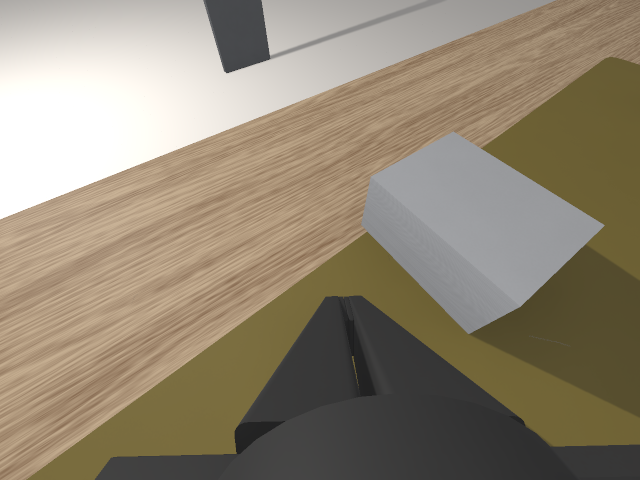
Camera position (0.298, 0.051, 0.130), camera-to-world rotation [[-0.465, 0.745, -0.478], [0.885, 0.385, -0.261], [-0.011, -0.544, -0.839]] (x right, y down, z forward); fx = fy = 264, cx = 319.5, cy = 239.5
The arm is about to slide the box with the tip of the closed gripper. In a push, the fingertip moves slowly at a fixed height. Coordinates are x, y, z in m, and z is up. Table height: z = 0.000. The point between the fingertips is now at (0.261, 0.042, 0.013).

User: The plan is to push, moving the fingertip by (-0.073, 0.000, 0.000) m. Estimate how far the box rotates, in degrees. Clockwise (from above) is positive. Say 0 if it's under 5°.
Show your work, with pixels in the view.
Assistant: The push goes from (343, 312) to (397, 202).
In the view, it goes mostly up.
The center of mass is at (460, 225). Projected to the push's height, it's at (454, 232).
The push's line passes left of the center of mass.
Pushing up, left of the center of mass, turns it clockwise.
Answer: 24
